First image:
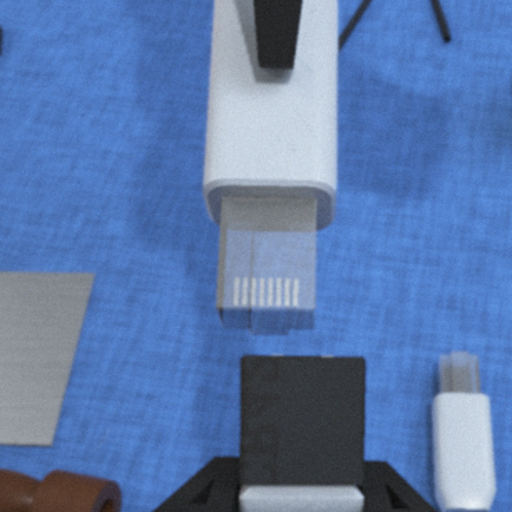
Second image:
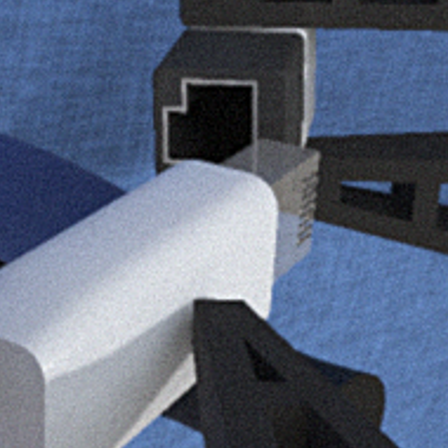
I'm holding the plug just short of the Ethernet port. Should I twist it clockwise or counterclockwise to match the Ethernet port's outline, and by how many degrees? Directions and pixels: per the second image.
Counterclockwise, 3.6 degrees.
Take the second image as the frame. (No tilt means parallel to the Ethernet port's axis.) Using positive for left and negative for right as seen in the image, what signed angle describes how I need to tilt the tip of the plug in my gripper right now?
17.8°
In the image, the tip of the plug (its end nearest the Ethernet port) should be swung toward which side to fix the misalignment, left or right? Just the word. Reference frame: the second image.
left
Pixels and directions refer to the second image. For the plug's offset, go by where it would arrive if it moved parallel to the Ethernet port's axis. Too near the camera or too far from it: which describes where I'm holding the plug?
Too far from it.
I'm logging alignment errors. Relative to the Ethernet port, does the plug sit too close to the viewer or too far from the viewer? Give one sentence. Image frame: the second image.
It sits too far from the viewer.
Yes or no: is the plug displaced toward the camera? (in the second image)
No
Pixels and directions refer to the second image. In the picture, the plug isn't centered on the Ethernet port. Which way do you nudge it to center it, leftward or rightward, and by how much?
Leftward, 9 mm
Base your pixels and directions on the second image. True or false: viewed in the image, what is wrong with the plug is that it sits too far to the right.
True
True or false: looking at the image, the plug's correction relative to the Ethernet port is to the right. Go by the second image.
False
